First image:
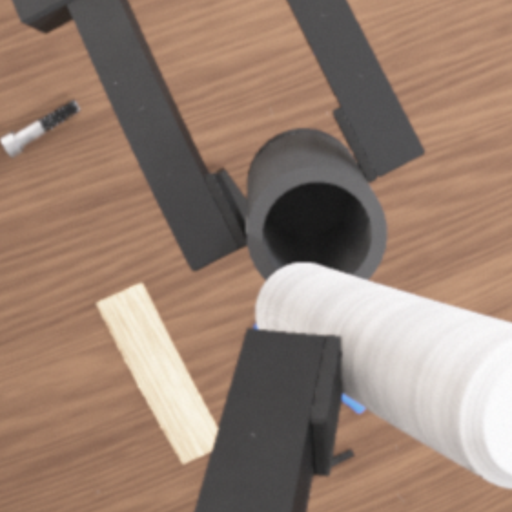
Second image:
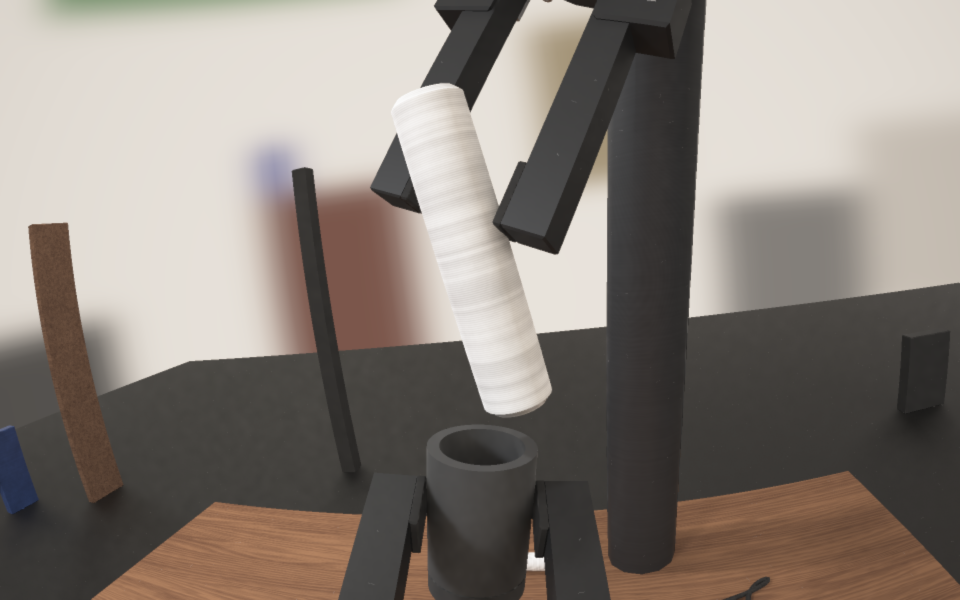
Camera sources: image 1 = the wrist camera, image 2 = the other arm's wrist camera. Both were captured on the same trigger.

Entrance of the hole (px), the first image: (317, 235)
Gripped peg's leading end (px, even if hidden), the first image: (299, 309)
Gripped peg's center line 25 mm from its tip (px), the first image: (346, 331)
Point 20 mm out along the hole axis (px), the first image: (325, 266)
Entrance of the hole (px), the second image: (482, 445)
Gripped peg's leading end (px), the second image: (519, 404)
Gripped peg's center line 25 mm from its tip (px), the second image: (493, 317)
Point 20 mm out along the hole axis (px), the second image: (485, 371)
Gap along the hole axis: 8.4 mm
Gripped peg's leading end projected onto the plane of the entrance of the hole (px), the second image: (518, 432)
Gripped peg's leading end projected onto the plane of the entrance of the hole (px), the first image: (296, 295)
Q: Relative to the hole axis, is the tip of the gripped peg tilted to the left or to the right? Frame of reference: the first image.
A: Left
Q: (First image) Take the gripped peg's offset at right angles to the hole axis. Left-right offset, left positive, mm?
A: 6.6 mm
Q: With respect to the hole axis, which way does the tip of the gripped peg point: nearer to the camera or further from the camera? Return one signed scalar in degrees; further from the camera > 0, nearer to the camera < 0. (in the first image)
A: 8
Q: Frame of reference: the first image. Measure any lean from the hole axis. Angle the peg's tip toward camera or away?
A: toward
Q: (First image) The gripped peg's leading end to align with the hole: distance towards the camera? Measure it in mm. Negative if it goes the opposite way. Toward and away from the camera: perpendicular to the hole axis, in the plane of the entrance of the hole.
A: 11.5
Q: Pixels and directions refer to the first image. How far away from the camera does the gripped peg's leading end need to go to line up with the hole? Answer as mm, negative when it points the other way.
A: -11.5
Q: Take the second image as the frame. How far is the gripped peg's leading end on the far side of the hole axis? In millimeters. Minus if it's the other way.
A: 9.6
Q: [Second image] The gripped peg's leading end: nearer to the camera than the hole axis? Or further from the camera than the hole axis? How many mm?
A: Further, 9.6 mm
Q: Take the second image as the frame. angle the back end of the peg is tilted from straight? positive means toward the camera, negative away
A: +3°
